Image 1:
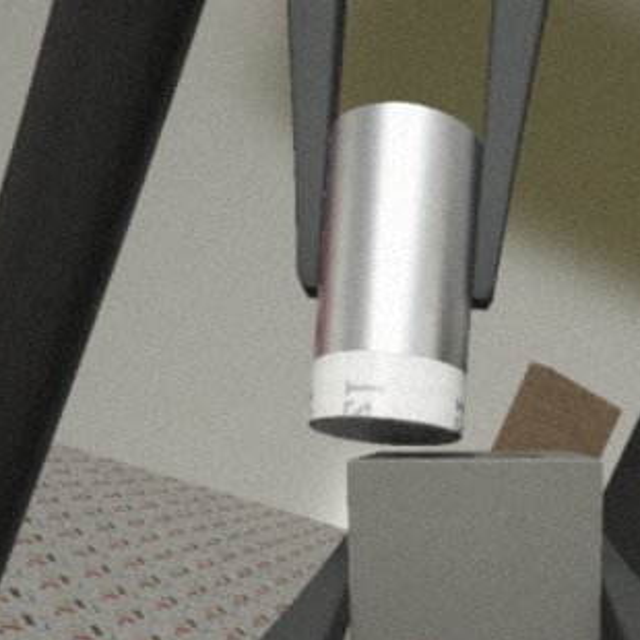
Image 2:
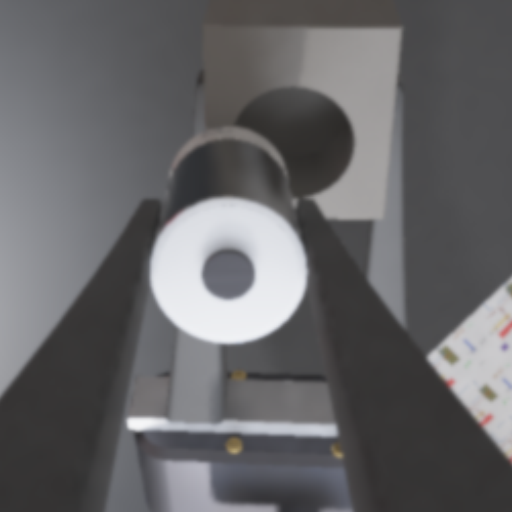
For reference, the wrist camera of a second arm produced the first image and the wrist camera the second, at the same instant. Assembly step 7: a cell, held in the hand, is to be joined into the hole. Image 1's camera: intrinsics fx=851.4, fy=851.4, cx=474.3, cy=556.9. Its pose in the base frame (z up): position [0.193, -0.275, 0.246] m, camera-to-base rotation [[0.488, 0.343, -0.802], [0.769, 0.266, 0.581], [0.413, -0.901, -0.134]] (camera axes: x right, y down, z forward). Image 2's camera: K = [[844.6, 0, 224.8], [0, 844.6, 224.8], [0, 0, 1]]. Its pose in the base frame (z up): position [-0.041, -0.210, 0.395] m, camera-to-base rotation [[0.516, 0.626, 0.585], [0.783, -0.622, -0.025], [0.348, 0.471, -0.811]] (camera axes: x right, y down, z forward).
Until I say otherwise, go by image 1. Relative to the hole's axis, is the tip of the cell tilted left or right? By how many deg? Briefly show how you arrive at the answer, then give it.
Tip at [385, 433]
50 mm back along its center line: [406, 144]
If it were straight, that would be at [380, 118]
The difference has a component of 23.9 px right
At about 6.06 px/mm, that's 23.9 / 6.06 = 3.9 mm
Its back end leans asin(3.9 / 50) = 4° that way, so its tip points left
Answer: 4° left

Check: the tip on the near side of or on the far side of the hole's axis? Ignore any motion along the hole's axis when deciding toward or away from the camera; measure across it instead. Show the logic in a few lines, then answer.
Image 1: tip at [385, 433], hole at [468, 455]
Image 2: tip at [228, 183], hole at [292, 145]
Let g be the gap along the axis, d the offset away from image 1's camera, and s the offset to the right in image 1
s ≈ -14.3 mm
In image 1 it looks 3.6 mm out along the axis: 1.0 g + 0.04 d = 3.6
In image 2 it looks 8.5 mm out along the axis: 0.43 g - 0.9 d - 0.03 s = 8.5
Solving: g = 3.9 mm, d = -7.1 mm
Answer: near side

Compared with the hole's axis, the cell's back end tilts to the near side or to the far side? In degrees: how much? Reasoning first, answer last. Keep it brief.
If it were straight, the cell would be seen about 89° from end-on
It's seen about 100° from end-on
Its back end leans 100 - 89 = 11° to the far side, so its tip points to the near side
Answer: 11° to the far side
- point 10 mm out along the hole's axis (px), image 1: [468, 398]
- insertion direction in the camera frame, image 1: [0.00, 0.99, 0.15]
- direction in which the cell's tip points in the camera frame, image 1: [-0.07, 1.00, -0.04]
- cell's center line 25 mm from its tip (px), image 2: [228, 222]
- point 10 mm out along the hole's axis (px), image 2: [292, 165]
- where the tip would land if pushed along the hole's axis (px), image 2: [229, 175]
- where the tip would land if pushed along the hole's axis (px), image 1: [386, 457]
